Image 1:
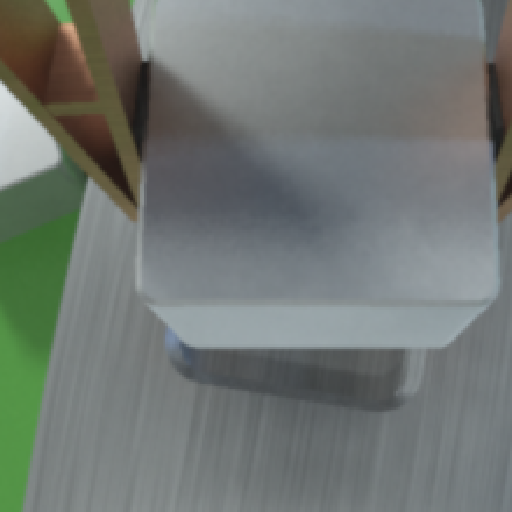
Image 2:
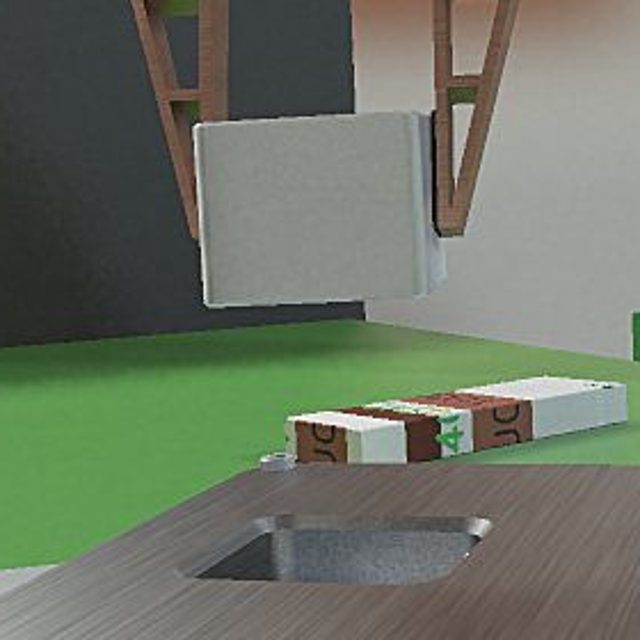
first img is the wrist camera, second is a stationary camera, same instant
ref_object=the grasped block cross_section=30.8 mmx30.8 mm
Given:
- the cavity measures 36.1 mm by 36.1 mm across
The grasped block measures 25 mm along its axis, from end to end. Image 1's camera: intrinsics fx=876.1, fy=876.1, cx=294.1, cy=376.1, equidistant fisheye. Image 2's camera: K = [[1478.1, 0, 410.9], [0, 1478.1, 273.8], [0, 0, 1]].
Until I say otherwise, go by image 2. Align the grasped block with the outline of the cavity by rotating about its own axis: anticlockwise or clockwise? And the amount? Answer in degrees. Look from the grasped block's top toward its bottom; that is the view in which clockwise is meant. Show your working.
Across its bottom, its midline runs from [231, 297] to [434, 288]
Matched to the cavity, that would run from [236, 296] to [431, 290]
So it's rolled about 9° anticlockwise
Answer: 9° clockwise

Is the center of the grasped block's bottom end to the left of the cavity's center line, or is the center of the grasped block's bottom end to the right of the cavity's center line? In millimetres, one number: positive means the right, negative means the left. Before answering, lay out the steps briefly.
Bottom at [332, 293], cavity at [340, 545]
Gap along the axis ≈ 37.5 mm
Pushed straight in, it lands at [344, 550]
Its miss has a component of 3.8 px to the right
Scale that way ≈ 6.83 px/mm
Offset = 3.8 / 6.83 = 0.6 mm
Answer: +0.6

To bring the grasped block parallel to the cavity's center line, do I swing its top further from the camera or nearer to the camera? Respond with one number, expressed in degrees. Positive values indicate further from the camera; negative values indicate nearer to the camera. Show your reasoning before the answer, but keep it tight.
If it were straight, the grasped block would be seen about 86° from end-on
It's seen about 86° from end-on
Its top leans 86 - 86 = 0°
Answer: 0

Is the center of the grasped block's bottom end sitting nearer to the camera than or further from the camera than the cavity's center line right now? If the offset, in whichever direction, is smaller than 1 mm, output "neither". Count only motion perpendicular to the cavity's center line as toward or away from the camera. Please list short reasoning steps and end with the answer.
Image 2: bottom at [332, 293], cavity at [340, 545]
Image 1: bottom at [316, 214], cavity at [307, 271]
Let g be the gap along the axis, d the offset away from image 2's camera, and s the offset to the right in image 2
s ≈ 0.6 mm
In image 2 it looks 35.9 mm out along the axis: 0.97 g + 0.23 d = 35.9
In image 1 it looks 6.5 mm out along the axis: 0.24 g + 0.95 d + 0.17 s = 6.5
Solving: g = 37.7 mm, d = -2.8 mm
Answer: Nearer
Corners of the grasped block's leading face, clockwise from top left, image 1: [191, 97], [441, 97], [450, 344], [183, 343]
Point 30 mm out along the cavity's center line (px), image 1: [307, 212]
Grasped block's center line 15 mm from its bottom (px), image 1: [317, 169]
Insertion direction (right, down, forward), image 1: [0.01, 0.12, 0.99]
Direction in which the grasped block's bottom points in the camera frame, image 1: [0.02, 0.11, 0.99]
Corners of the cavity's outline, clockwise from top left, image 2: [176, 574], [270, 516], [486, 520], [426, 581]
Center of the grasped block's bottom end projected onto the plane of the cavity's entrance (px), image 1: [313, 287]
